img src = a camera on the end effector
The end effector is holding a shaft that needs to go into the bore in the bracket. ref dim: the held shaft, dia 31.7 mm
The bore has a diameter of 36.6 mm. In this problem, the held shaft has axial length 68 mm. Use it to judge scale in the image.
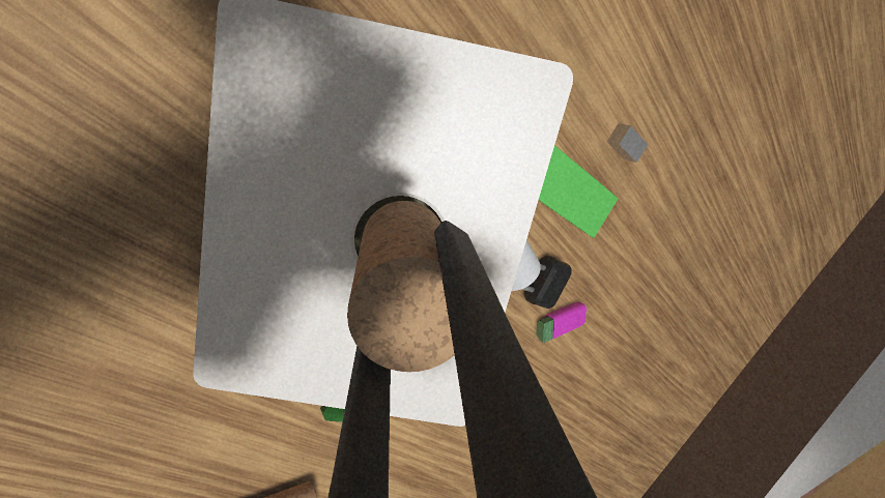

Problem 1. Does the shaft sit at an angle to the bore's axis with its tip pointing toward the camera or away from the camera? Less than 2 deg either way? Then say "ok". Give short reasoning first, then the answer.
If it were straight, the shaft would be seen about 17° from end-on
It's seen about 16° from end-on
Its back end leans 17 - 16 = 1° toward the camera, so its tip points away from the camera
=> ok

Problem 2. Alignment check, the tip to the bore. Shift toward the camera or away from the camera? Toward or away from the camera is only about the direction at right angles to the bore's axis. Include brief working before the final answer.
Tip at (403, 241), bore at (400, 241)
Gap along the axis ≈ 6.2 mm
Pushed straight in, it lands at (403, 237)
Its miss has a component of 4.2 px toward the camera
Scale that way ≈ 2.42 px/mm
Offset = 4.2 / 2.42 = 1.7 mm
=> away

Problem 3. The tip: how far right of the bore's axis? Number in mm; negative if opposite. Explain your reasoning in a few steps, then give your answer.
Tip at (403, 241), bore at (400, 241)
Gap along the axis ≈ 6.2 mm
Pushed straight in, it lands at (403, 237)
Its miss has a component of 3.4 px right
Scale that way ≈ 2.52 px/mm
Offset = 3.4 / 2.52 = 1.3 mm
=> 1.3
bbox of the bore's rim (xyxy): [354, 196, 445, 284]
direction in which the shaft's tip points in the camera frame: [-0.01, -0.32, 0.95]
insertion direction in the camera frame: [-0.02, -0.33, 0.94]
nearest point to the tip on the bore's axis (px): (400, 246)
